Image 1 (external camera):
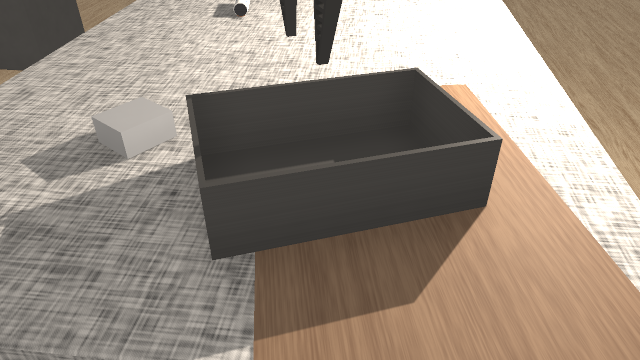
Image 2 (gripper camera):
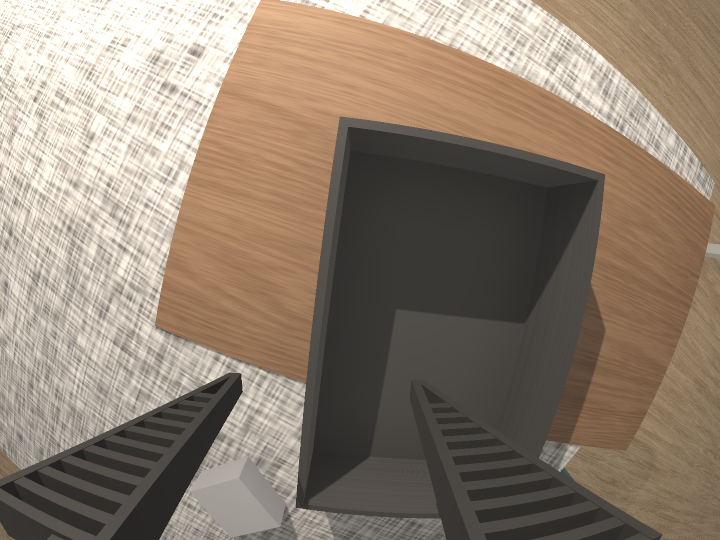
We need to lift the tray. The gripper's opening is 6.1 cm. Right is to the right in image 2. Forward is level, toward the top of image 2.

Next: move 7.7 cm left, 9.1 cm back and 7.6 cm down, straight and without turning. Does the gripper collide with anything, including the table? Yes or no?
Yes

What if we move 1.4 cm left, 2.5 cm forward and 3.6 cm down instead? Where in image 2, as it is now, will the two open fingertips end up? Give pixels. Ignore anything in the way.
(231, 295) and (368, 299)

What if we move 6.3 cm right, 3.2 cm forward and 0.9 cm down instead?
(414, 293) and (562, 295)
